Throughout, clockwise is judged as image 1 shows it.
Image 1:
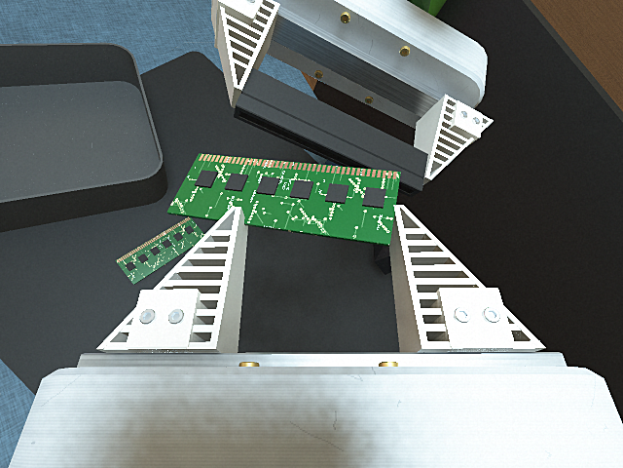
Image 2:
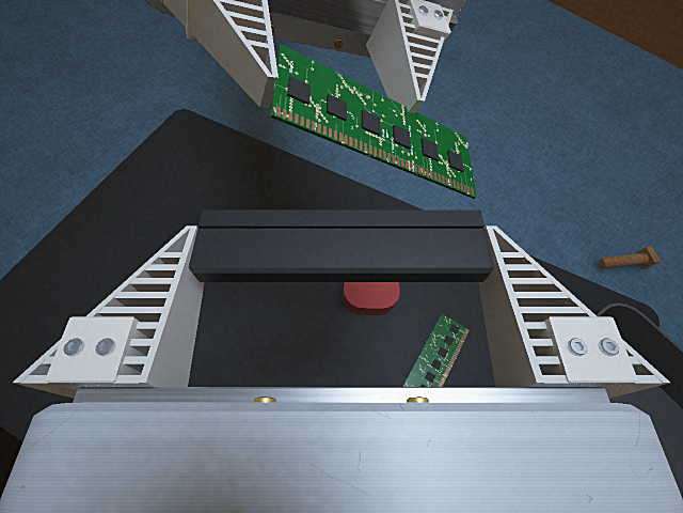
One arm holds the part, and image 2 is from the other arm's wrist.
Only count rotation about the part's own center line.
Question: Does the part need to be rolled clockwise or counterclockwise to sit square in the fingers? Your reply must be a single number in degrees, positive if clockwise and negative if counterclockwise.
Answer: 7.3
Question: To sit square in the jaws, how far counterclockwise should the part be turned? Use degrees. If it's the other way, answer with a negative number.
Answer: -7.3
